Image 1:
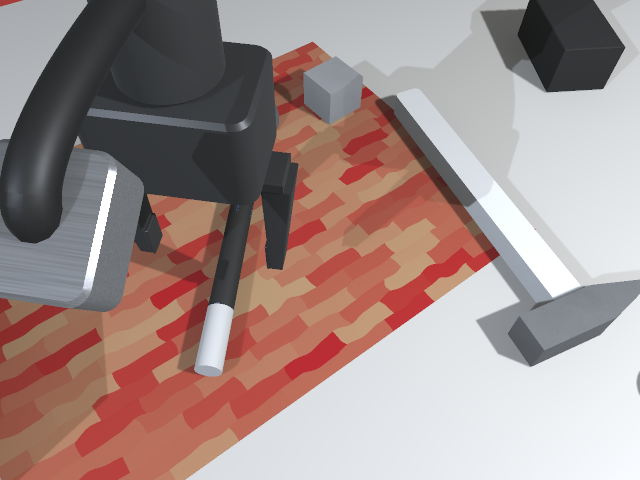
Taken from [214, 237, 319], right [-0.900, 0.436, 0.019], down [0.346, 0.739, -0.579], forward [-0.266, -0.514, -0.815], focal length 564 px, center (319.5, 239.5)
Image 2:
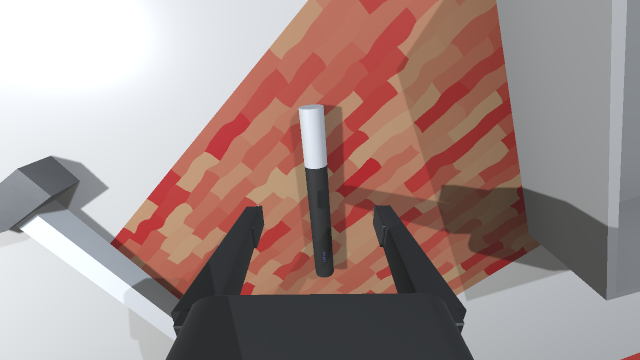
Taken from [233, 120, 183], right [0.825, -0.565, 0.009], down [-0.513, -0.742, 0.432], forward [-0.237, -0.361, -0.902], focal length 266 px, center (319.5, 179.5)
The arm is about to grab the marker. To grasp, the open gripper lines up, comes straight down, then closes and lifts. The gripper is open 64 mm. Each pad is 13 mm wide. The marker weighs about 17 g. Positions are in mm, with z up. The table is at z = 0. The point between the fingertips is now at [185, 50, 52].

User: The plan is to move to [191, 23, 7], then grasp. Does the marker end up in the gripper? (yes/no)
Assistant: yes

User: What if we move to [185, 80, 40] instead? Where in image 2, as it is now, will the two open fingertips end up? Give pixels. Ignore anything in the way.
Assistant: [234, 167] and [343, 166]
